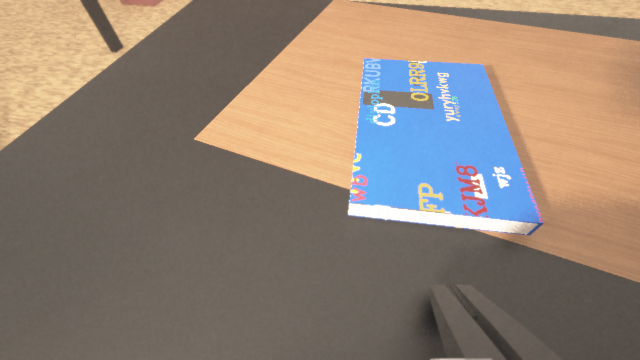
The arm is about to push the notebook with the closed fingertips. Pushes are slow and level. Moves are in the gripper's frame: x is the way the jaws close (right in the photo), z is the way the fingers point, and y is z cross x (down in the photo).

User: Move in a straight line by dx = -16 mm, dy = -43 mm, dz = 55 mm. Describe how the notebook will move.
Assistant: It slides, and turns clockwise by about 10° (seen from above).

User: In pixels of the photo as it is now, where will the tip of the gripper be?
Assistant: (390, 167)

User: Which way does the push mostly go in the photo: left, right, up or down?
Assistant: up

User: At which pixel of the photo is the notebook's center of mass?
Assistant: (427, 126)

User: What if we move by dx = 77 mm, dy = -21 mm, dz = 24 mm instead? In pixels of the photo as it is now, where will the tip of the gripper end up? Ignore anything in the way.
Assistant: (590, 222)
